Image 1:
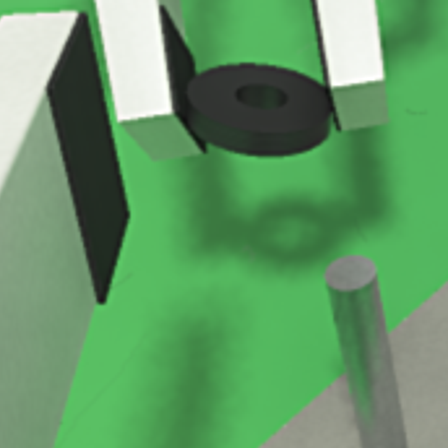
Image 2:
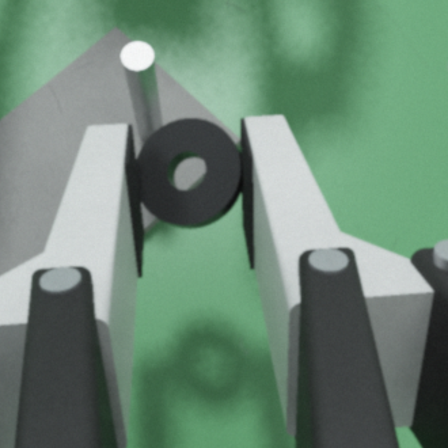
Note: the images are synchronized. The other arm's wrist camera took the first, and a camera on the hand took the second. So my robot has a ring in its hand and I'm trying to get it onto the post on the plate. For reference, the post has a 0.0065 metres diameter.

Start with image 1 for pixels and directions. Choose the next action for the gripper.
Tilt the ring's upper end 16 degrees left and 4 degrees closer to the camera, pivoting on its bottom. Move the ring 7 mm right and 30 mm closer to the camera. Then guide it straight on.
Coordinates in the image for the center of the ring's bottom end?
[259, 121]
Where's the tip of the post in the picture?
[350, 272]
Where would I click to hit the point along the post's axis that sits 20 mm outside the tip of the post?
[325, 145]
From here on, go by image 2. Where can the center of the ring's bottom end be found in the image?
[192, 176]
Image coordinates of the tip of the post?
[137, 55]
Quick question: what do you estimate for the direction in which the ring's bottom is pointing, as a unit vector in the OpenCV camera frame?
[0.21, 0.20, 0.96]
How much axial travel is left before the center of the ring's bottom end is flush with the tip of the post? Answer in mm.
5 mm
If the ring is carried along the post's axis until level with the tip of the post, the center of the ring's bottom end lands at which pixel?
[193, 185]
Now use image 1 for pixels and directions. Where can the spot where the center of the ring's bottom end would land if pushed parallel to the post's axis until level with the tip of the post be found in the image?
[265, 148]
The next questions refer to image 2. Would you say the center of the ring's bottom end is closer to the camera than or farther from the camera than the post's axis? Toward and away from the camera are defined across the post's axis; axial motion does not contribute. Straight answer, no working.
Closer
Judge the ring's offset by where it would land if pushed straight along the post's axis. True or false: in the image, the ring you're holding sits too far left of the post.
False
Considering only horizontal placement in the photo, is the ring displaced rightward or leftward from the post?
It's displaced rightward.
